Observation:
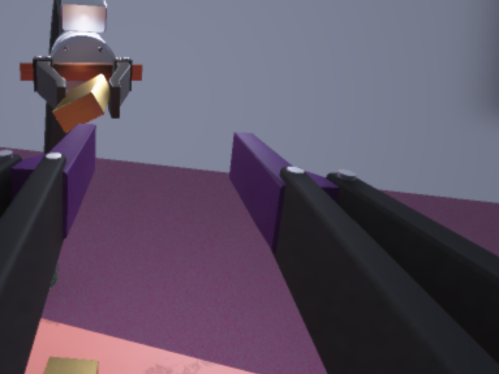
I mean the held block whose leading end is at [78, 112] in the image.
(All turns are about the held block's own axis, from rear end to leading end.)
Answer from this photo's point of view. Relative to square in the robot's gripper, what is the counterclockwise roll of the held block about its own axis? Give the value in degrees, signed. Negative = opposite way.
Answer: 29
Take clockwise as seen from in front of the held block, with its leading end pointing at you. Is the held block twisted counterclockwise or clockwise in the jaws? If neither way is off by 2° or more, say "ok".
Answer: Counterclockwise
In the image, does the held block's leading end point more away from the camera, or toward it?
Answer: Toward
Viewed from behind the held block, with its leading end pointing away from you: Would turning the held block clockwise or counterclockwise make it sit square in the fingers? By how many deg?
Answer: Counterclockwise, 29°
